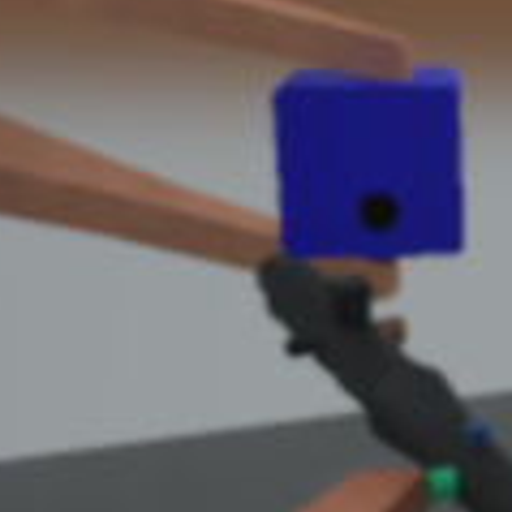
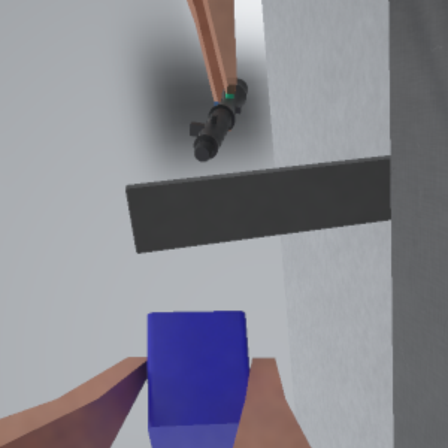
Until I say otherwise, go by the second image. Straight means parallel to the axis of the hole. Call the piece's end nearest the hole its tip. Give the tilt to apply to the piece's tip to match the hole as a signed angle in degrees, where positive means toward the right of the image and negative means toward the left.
+12°
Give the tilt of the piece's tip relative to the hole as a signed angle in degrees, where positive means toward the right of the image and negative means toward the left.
-12°
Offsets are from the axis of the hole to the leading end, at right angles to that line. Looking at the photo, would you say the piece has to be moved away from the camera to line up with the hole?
Yes
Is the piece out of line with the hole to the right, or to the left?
left
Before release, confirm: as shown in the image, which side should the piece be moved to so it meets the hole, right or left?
Right
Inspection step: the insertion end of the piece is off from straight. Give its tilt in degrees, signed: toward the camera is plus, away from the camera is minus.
28°
